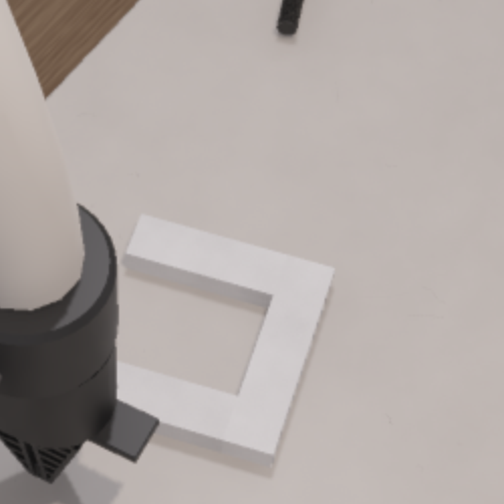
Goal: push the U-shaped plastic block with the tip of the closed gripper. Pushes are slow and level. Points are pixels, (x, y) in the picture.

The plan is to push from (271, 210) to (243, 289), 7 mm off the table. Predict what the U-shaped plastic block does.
It slides along with almost no turn.

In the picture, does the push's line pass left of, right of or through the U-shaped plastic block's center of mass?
Through it

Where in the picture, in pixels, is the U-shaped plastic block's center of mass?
(221, 342)

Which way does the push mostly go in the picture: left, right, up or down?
down
